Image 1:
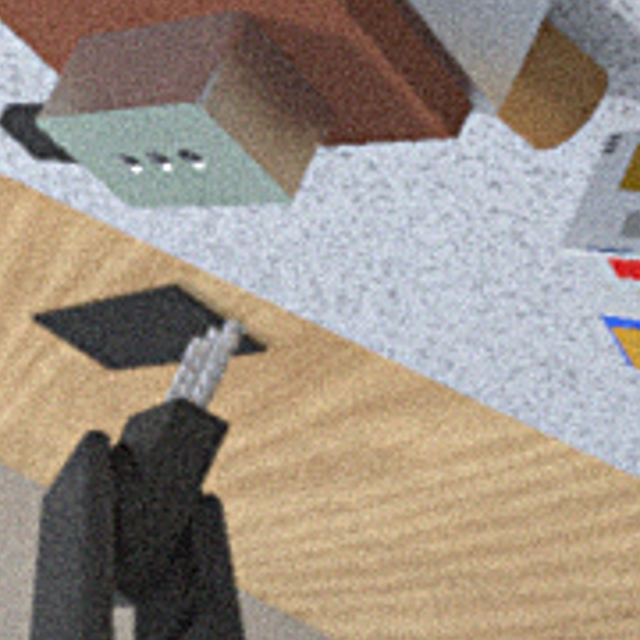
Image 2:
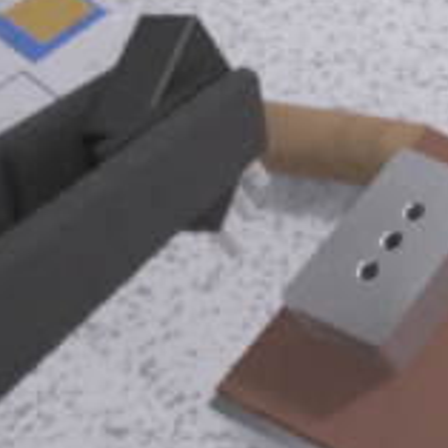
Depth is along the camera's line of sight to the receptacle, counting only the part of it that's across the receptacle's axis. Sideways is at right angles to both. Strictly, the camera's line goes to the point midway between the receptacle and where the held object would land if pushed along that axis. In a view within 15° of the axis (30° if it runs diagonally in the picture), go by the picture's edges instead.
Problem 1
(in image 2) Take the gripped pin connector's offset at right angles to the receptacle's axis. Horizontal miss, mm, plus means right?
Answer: -12.8 mm

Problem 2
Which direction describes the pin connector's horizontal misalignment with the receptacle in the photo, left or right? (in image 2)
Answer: Left

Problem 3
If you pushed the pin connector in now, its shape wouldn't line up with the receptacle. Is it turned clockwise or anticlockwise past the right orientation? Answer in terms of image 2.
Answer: It's turned anticlockwise past it.

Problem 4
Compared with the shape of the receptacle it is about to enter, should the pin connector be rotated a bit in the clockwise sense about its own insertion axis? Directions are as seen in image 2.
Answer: Yes

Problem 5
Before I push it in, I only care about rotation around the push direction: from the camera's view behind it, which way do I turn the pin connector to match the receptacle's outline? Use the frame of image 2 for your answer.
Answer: Clockwise
